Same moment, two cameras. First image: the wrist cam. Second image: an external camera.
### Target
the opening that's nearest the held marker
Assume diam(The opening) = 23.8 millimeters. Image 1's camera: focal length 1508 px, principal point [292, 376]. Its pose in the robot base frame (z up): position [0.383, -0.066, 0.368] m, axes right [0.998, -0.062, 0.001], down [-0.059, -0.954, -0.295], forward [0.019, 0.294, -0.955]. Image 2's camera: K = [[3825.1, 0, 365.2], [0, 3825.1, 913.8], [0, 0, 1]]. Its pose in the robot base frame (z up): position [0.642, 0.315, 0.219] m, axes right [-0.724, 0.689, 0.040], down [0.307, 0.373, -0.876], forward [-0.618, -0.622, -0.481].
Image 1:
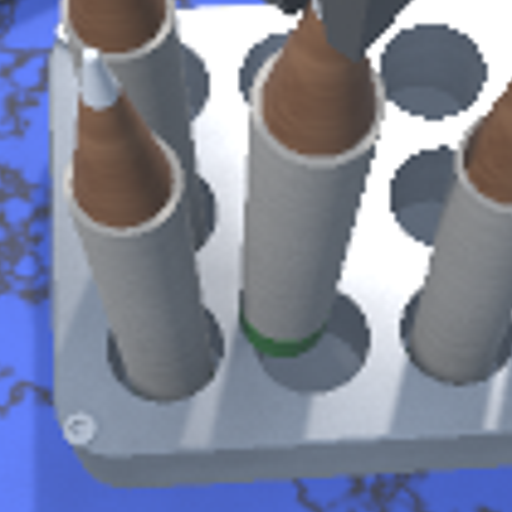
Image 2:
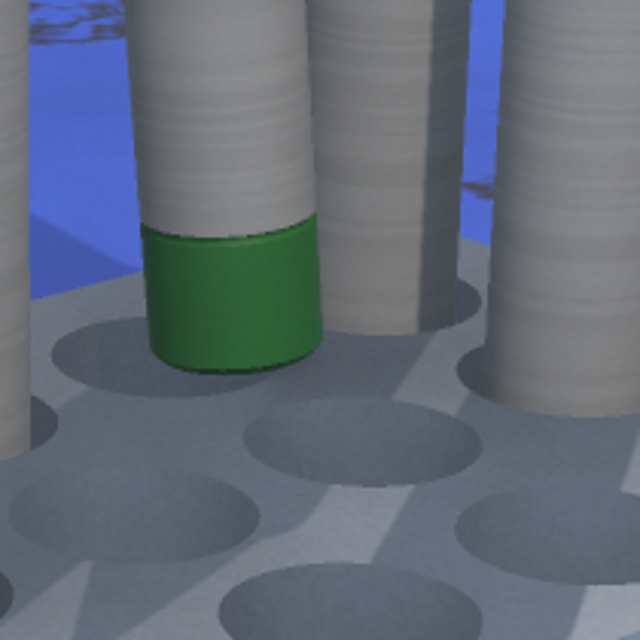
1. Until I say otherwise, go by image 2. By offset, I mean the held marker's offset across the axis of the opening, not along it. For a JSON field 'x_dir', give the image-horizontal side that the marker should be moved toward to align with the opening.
left
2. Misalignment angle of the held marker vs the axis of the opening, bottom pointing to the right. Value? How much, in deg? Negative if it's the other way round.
+5
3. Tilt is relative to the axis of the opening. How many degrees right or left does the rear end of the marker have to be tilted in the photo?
5° right.
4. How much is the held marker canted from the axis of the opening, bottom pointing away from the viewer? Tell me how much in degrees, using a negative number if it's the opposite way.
-2
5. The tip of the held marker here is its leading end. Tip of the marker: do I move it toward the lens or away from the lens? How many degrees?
Away from the lens, 2°
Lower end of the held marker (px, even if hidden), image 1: [283, 316]
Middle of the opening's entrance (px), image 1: [312, 338]
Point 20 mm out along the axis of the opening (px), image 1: [313, 305]
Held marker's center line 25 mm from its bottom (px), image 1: [288, 281]
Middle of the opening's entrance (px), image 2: [165, 356]
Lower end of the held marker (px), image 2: [236, 349]
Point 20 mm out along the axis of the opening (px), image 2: [168, 169]
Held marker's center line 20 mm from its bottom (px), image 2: [224, 161]
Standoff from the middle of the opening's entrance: 0.9 mm
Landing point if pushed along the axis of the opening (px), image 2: [236, 357]
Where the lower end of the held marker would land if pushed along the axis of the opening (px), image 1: [283, 317]
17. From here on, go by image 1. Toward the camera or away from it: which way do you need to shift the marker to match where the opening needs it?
Toward
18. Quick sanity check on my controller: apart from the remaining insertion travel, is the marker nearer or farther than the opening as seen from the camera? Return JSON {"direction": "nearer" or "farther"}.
{"direction": "farther"}
